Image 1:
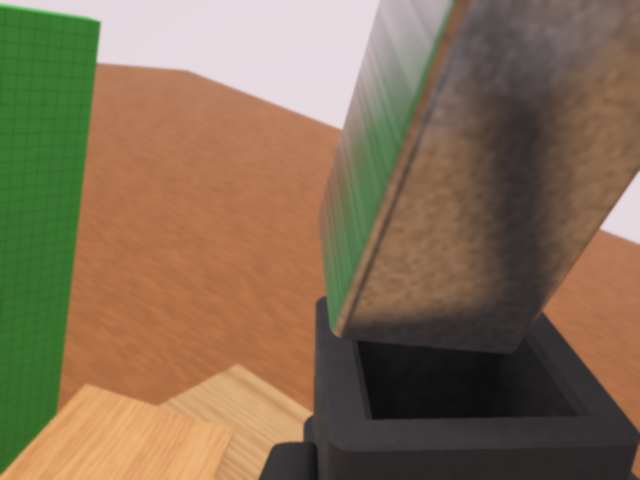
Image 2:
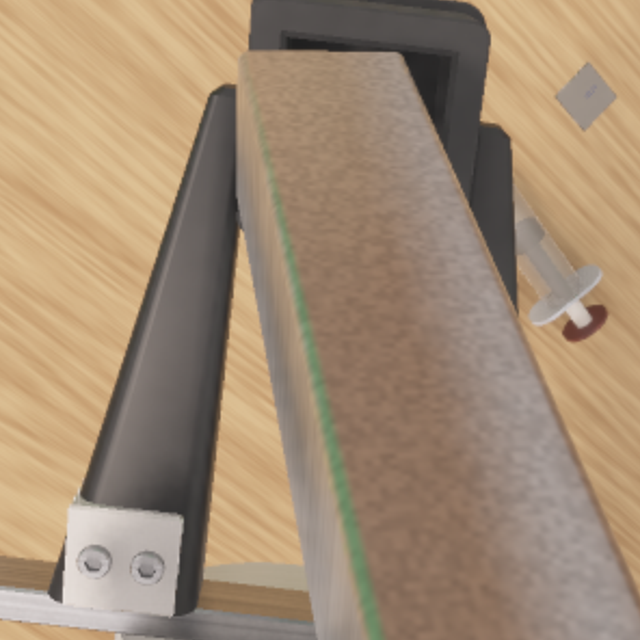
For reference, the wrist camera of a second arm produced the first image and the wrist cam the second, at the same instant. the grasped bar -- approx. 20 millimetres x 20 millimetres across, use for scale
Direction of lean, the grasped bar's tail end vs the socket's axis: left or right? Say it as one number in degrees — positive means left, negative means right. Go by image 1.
-15
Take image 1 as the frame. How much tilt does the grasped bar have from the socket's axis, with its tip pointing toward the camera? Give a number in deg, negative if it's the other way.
-15
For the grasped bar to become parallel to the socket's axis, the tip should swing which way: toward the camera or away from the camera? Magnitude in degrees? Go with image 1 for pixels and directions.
15 degrees toward
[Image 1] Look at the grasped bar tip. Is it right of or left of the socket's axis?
left
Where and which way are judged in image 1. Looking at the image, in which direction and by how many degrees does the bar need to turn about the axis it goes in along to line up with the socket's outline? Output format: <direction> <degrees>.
clockwise 4
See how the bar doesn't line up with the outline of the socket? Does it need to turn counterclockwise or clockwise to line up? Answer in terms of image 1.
clockwise
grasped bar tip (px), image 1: [409, 275]
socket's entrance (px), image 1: [451, 353]
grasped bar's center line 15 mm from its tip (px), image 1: [459, 165]
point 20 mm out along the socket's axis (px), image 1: [470, 190]
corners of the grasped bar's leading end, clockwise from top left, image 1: [316, 208], [469, 228], [519, 355], [330, 337]
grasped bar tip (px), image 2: [318, 129]
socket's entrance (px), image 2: [361, 131]
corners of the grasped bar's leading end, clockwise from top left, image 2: [237, 50], [406, 52], [391, 200], [236, 202]
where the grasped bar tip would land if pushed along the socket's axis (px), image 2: [320, 119]
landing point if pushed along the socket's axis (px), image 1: [403, 349]
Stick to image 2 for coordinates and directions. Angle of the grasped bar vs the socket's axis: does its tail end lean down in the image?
yes
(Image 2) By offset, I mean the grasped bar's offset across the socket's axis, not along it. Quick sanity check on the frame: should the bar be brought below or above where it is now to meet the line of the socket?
Below
